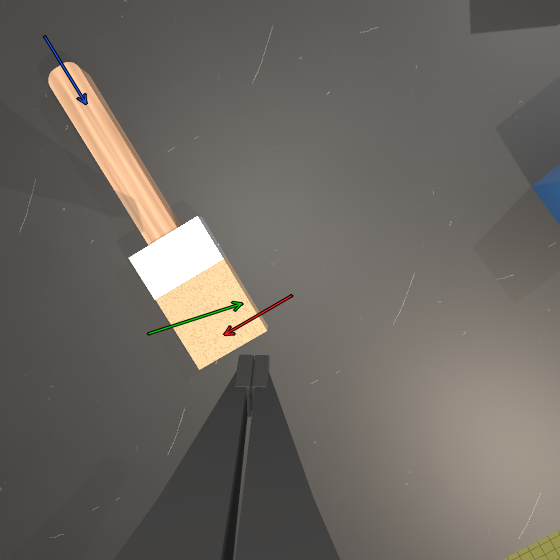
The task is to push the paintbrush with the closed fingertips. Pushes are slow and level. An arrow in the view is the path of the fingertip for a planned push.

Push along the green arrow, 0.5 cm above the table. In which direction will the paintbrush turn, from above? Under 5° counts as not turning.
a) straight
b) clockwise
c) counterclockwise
c
